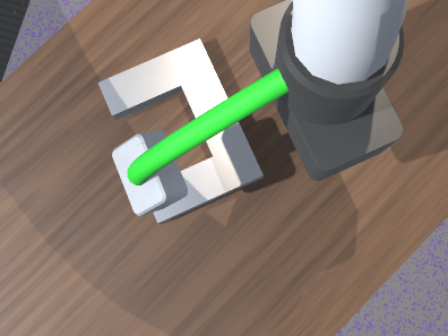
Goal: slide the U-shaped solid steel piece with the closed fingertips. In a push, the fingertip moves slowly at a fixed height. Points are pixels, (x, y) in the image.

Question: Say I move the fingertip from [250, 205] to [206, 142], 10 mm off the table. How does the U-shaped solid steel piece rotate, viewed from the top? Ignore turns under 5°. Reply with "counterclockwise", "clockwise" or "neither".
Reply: neither
